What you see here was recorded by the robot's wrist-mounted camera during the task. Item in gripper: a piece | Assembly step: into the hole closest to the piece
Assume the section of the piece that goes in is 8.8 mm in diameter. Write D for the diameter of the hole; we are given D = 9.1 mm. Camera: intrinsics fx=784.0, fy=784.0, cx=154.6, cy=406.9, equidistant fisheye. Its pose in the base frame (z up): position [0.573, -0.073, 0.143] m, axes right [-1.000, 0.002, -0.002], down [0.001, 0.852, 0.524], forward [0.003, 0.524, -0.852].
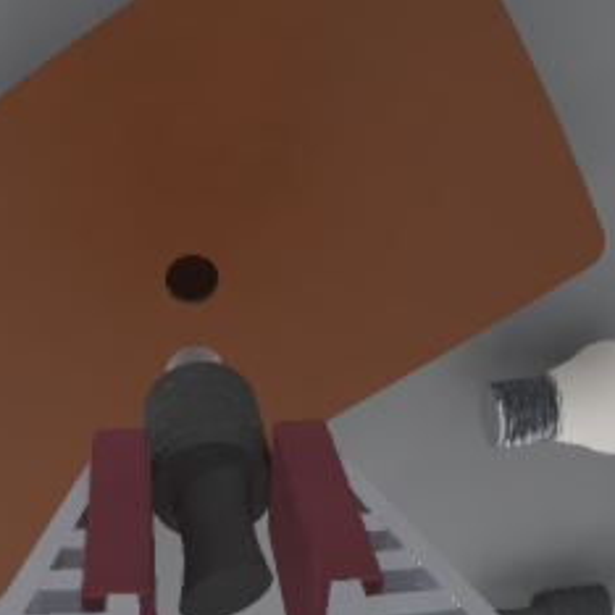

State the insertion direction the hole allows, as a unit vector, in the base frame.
[0.00, 0.00, -1.00]
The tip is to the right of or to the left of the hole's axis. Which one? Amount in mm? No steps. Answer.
0.9 mm left
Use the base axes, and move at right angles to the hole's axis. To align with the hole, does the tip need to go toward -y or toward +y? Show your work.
Move to the right ≈ 0.9 mm, along [-0.99, -0.11, 0.00]
Move away from the viewer ≈ -7.7 mm, along [-0.11, 0.99, 0.00]
y: 0.9 × -0.11 + -7.7 × 0.99 = -7.7 mm
Final answer: -y
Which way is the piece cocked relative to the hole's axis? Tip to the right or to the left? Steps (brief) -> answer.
Tip at x=194, y=370
30 mm back along its center line: x=211, y=486
If it were straight, that would be at x=204, y=489
The difference has a component of 6.5 px to the right
At about 8.22 px/mm, that's 6.5 / 8.22 = 0.8 mm
Its rear end leans asin(0.8 / 30) = 2° that way, so its tip points to the left
Final answer: left
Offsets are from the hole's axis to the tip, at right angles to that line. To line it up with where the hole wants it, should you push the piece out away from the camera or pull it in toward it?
Pull in
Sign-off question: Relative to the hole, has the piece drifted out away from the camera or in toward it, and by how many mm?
Out away from the camera, 7.7 mm
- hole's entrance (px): x=192, y=279
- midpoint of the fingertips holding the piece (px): x=210, y=481
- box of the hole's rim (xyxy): [165, 254, 218, 304]
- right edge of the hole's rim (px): x=218, y=277
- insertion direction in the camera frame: [0.00, -0.52, 0.85]
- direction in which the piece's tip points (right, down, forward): [-0.02, -0.51, 0.86]
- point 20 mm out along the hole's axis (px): x=197, y=331
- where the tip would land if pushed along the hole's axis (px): x=190, y=320
